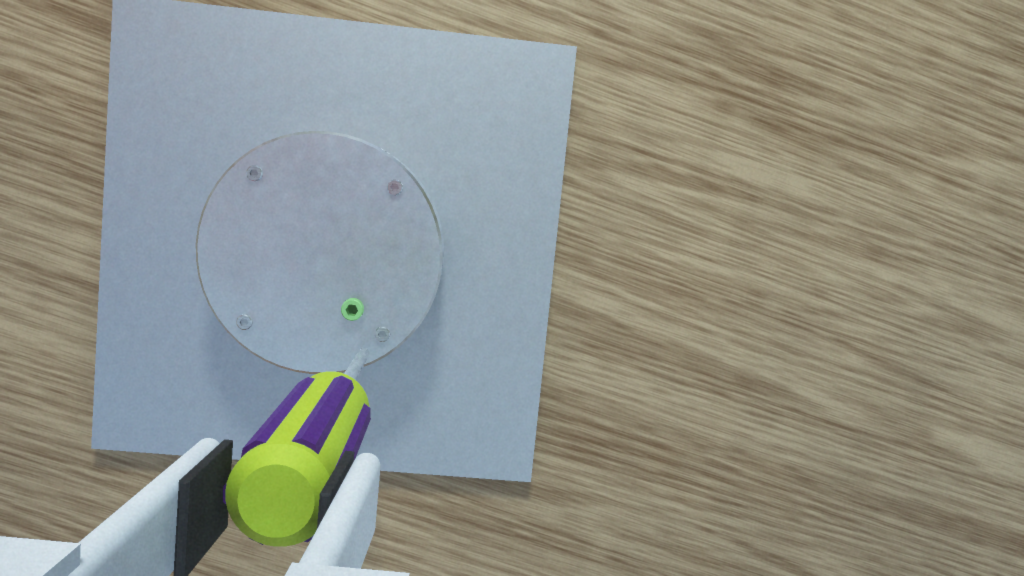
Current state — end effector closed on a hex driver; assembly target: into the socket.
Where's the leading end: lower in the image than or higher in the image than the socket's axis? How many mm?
14.0 mm lower
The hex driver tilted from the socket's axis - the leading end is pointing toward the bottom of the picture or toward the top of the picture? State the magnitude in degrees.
0°
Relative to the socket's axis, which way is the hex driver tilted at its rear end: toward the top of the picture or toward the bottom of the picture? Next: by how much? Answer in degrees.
0°
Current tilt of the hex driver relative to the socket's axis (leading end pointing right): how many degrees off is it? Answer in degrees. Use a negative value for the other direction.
0
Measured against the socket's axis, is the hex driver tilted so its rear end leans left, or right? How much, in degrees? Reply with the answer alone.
0°
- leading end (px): [364, 352]
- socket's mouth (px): [351, 310]
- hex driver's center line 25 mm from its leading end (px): [355, 367]
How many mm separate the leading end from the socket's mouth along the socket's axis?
Can't tell exactly from nearly end-on: roughly 4 to 36 mm. A look from the side would help.
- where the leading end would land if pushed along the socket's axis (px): [366, 348]
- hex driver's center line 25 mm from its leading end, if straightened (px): [355, 367]
